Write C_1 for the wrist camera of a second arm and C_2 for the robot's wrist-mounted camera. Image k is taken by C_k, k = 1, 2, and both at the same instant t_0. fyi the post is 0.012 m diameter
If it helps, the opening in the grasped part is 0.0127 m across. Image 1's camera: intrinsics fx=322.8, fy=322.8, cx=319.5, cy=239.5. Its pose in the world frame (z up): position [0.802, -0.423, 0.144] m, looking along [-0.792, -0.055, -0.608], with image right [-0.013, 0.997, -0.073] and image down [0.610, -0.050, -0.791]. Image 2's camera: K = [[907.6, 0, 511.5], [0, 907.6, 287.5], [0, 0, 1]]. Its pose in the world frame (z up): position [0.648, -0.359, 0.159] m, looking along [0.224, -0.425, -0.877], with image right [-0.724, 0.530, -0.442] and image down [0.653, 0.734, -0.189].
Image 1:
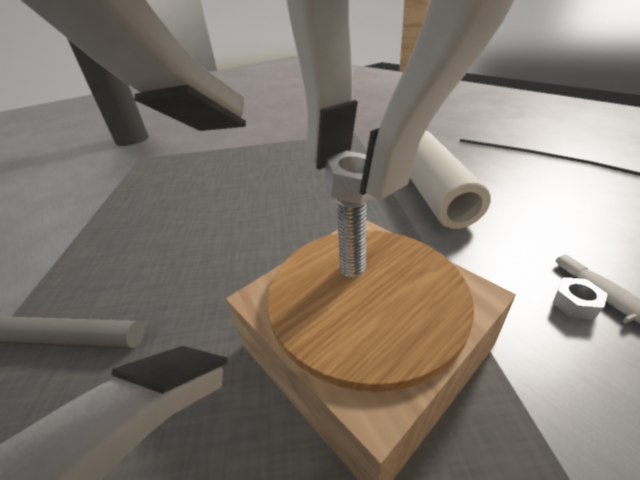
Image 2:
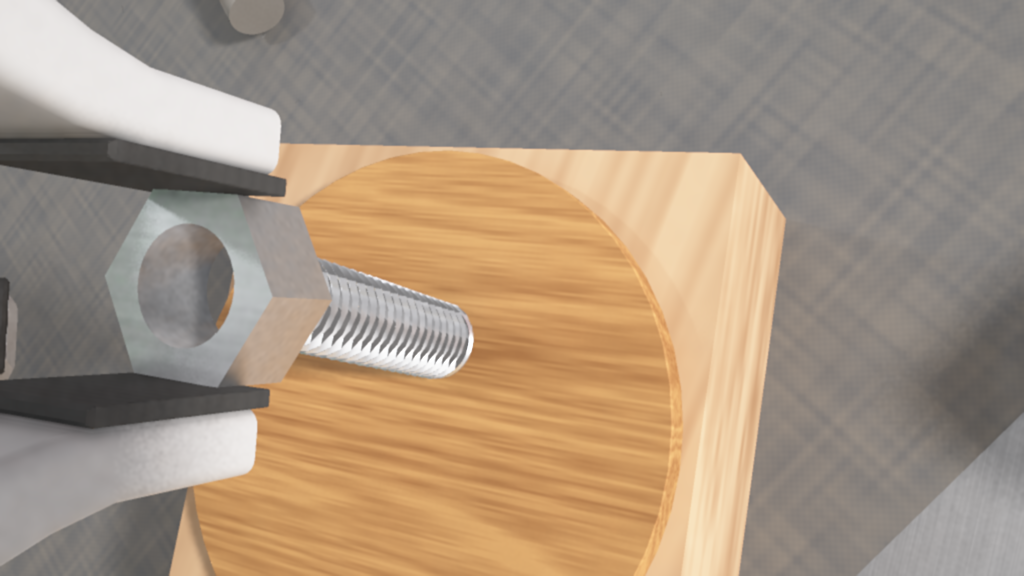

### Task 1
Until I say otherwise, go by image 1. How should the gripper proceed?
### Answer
Tilt the grasped part's tail end 9° left and 3° away from the camera, pivoting on its leading end. Then slide it straight on.
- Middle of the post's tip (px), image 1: [351, 198]
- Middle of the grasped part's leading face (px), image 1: [351, 188]
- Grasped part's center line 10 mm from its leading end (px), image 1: [355, 165]
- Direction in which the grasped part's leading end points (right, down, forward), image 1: [-0.07, 0.75, 0.66]
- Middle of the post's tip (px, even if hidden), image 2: [275, 296]
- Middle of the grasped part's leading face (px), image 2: [251, 289]
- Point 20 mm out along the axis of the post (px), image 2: [136, 259]
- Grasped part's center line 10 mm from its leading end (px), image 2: [186, 286]
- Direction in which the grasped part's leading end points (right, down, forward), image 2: [0.40, 0.04, 0.92]
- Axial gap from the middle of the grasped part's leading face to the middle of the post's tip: 4.3 mm
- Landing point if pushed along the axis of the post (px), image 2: [277, 296]
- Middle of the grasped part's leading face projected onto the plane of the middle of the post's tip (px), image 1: [351, 198]

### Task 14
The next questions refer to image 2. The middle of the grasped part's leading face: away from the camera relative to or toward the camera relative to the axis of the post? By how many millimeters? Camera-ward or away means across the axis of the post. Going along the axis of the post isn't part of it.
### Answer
Toward, 0.2 mm
